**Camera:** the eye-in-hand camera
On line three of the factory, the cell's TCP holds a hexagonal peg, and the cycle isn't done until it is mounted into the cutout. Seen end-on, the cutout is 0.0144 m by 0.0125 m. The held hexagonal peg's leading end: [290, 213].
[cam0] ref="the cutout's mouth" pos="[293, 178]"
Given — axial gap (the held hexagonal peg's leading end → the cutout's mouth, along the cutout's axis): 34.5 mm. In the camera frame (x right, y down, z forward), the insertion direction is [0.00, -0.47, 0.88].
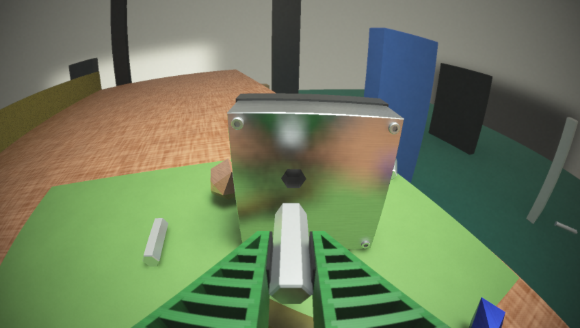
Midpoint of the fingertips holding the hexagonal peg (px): [290, 245]
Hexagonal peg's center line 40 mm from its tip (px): [290, 291]
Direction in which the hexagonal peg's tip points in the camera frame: [0.00, -0.47, 0.88]
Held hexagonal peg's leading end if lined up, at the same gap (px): [294, 218]
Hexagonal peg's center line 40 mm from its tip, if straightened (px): [290, 291]
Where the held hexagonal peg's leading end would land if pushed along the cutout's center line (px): [290, 173]
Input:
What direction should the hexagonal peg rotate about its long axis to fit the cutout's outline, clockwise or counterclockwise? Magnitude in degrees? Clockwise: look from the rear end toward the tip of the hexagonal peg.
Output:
Clockwise, 1°
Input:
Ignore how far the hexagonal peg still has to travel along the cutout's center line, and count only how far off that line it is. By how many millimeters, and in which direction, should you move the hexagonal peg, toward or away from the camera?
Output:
3.2 mm away from the camera
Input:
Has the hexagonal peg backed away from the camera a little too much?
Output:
No
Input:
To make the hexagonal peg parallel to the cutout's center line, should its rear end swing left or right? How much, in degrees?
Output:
0°
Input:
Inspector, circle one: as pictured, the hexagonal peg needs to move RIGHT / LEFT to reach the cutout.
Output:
Right
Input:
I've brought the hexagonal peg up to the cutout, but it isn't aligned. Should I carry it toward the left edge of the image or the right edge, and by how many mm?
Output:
The right edge, 1.5 mm
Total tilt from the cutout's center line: 0°
